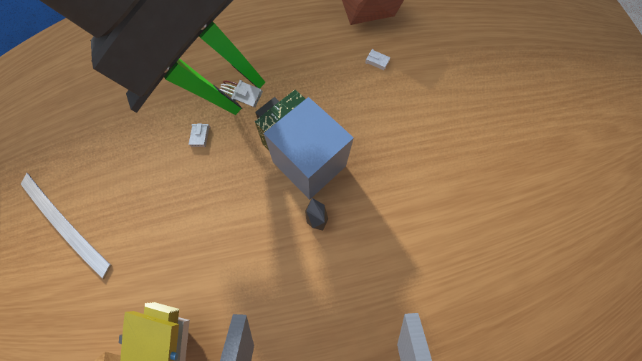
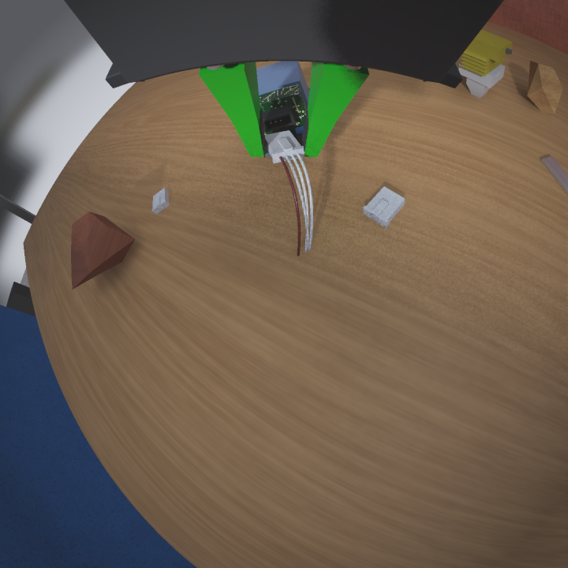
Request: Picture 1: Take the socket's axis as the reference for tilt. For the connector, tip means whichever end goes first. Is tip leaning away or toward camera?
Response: away

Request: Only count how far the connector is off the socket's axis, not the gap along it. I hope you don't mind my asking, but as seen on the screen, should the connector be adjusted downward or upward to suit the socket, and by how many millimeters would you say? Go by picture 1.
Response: Downward, 1.0 mm

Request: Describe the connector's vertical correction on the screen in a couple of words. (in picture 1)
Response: Move it down

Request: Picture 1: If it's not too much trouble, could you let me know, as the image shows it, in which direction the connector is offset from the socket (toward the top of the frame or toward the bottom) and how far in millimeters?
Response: Toward the top of the frame, 1.0 mm

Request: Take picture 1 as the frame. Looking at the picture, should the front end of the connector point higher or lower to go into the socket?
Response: lower

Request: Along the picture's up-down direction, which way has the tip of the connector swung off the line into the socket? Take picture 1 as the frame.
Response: Upward

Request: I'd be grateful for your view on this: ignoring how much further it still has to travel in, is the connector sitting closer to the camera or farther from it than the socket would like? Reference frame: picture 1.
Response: farther
